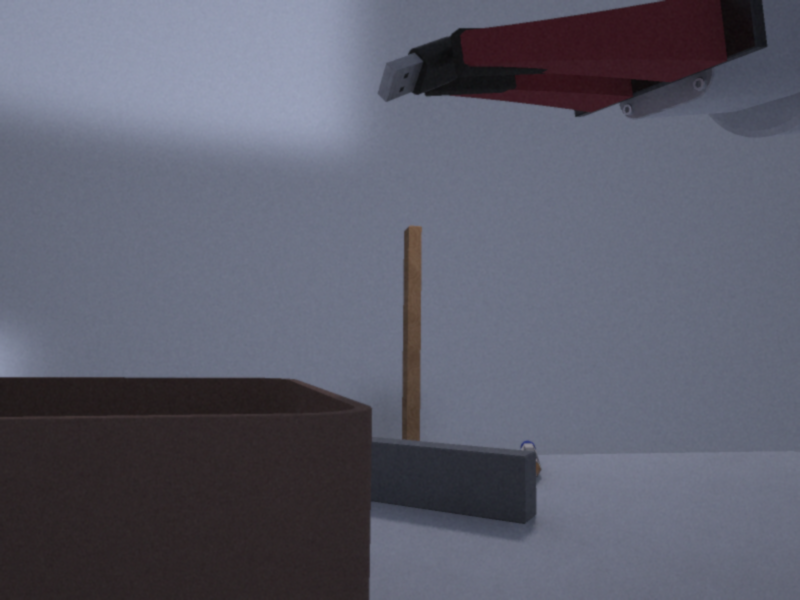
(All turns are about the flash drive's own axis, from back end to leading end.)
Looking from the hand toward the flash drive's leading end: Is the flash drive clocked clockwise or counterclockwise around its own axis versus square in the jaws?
Clockwise

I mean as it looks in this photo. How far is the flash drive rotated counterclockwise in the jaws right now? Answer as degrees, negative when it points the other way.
31

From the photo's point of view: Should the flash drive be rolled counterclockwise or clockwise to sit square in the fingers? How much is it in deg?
Clockwise, 31°
